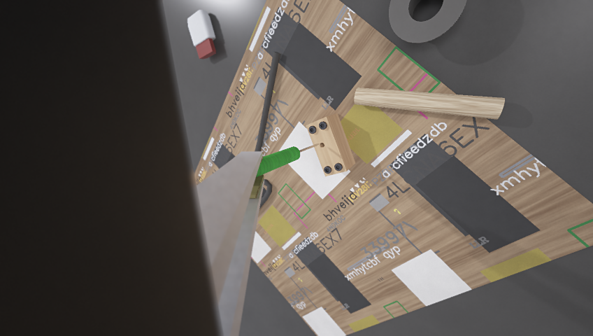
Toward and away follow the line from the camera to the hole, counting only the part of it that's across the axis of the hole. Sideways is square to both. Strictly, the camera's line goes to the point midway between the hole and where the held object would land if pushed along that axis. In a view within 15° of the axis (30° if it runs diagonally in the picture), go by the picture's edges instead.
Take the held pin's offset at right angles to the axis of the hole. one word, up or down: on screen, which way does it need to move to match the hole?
down
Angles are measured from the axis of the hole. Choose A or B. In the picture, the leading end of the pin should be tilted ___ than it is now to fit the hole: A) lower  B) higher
B
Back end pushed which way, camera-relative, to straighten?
Toward the camera.
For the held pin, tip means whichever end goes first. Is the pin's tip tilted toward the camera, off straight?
Yes.
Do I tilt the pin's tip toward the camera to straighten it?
No.
